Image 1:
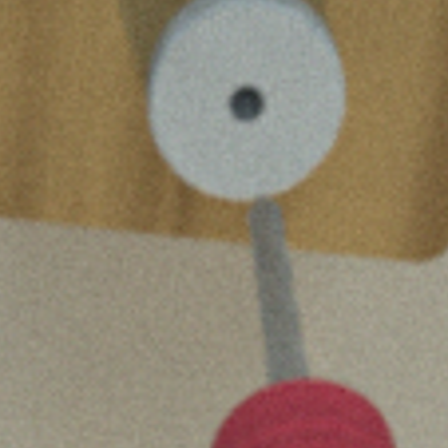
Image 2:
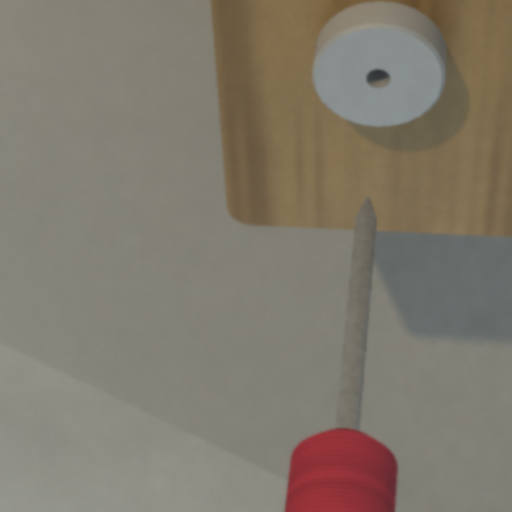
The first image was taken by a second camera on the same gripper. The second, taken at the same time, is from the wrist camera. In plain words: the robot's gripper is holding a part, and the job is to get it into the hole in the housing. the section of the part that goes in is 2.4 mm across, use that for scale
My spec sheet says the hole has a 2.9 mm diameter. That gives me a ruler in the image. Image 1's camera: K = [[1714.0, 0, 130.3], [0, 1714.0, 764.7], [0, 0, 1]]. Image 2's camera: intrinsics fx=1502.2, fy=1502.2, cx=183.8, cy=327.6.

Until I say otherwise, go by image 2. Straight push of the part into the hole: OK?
Yes. It's lined up and straight, so slide it straight in.
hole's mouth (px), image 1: (246, 104)
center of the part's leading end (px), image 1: (261, 195)
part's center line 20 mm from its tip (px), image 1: (280, 321)
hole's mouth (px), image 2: (378, 78)
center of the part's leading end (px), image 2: (368, 197)
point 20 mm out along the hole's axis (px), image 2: (368, 195)
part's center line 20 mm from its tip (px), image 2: (356, 330)
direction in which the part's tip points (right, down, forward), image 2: [0.14, -0.74, 0.66]
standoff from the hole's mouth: 20.3 mm
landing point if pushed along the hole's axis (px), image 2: (378, 79)
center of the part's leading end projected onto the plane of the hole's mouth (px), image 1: (246, 102)
